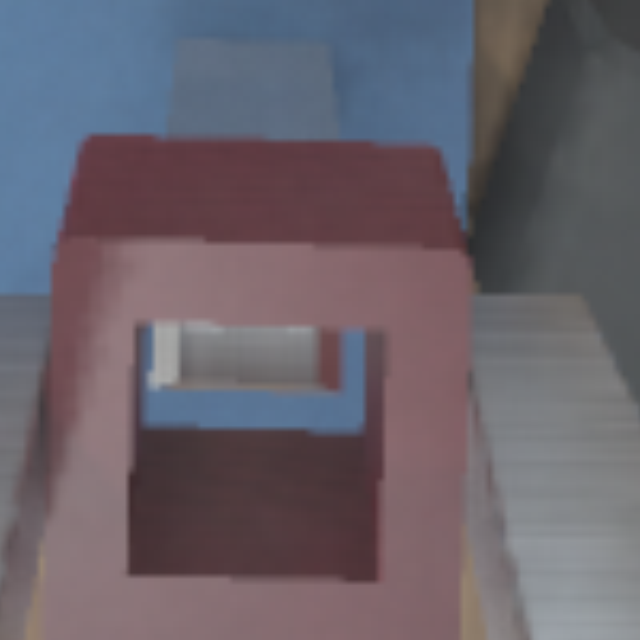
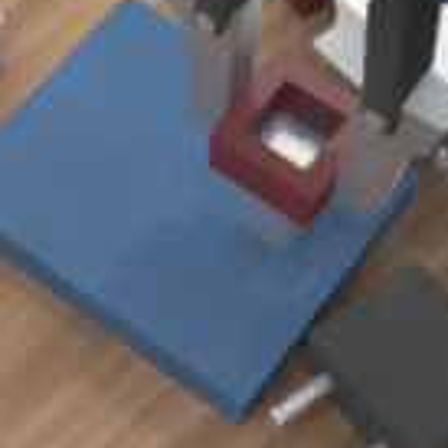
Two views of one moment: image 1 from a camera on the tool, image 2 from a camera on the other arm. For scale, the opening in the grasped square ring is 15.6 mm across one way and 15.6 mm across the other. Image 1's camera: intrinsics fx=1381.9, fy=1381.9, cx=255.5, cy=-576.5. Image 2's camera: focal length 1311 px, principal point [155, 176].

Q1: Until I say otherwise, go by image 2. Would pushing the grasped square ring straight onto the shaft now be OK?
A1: Yes. It's lined up and straight, so push it straight on.

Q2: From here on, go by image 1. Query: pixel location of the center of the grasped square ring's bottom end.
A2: [256, 318]

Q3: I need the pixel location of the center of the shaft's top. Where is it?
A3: [249, 313]

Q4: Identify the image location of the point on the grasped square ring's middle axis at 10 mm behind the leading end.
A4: [256, 421]

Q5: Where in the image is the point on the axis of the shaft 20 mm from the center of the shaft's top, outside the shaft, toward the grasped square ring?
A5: [247, 542]

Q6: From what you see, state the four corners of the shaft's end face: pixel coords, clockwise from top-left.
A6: [182, 243], [320, 247], [315, 384], [178, 380]

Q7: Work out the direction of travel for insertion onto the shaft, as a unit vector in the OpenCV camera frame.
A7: [0.00, 0.00, 1.00]

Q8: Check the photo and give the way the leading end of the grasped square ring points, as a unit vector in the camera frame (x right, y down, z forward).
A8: [0.00, 0.00, 1.00]

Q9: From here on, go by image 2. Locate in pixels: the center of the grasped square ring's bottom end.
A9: [289, 155]

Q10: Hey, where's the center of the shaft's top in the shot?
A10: [288, 153]

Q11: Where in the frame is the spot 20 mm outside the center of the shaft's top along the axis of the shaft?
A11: [298, 101]

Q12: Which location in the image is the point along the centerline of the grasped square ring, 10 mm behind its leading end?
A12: [295, 129]

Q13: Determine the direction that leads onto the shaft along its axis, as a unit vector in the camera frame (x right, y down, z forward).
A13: [-0.02, 0.50, 0.87]

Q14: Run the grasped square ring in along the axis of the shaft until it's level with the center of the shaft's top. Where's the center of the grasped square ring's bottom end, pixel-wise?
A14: [289, 155]

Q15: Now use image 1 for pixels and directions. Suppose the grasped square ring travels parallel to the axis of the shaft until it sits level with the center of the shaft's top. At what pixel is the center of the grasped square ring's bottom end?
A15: [256, 316]
